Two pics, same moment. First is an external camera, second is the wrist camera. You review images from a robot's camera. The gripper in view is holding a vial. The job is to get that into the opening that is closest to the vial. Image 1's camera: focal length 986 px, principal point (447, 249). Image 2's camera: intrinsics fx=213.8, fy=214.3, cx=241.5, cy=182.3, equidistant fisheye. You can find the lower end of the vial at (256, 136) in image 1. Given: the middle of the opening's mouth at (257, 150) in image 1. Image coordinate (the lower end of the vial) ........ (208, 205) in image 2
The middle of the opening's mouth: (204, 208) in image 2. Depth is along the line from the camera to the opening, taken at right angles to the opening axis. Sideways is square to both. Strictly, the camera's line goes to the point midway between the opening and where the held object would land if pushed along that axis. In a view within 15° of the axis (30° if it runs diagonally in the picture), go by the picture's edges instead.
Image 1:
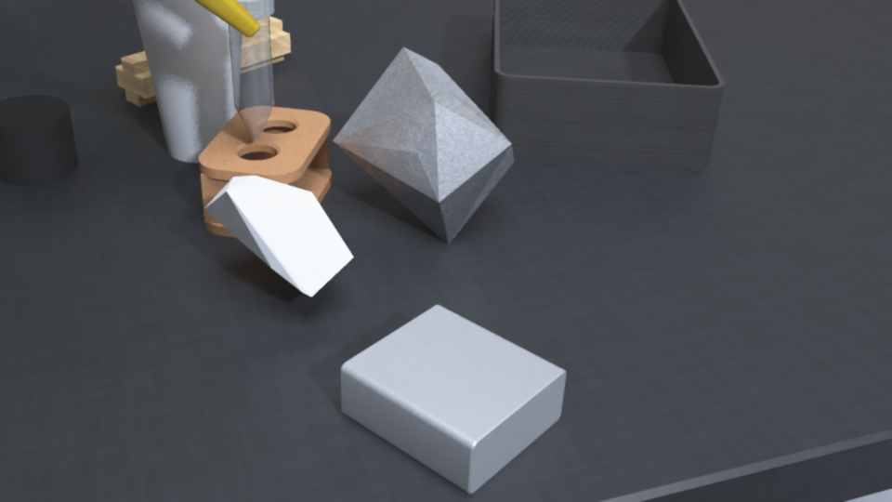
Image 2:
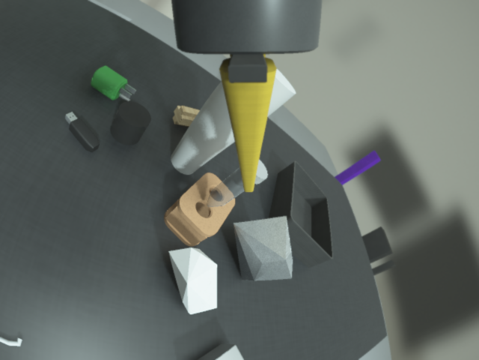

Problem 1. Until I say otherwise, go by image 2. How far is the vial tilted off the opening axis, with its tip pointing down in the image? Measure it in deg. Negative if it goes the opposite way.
-0.1
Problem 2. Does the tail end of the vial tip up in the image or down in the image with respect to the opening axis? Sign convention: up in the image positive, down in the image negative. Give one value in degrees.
-0.1
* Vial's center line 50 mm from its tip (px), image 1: (248, 20)
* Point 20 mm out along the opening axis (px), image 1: (254, 106)
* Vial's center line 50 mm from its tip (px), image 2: (247, 174)
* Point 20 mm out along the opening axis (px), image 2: (217, 198)
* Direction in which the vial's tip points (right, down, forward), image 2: [-0.67, 0.50, 0.54]
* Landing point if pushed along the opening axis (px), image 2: (204, 208)
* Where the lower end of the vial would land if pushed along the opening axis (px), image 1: (257, 150)
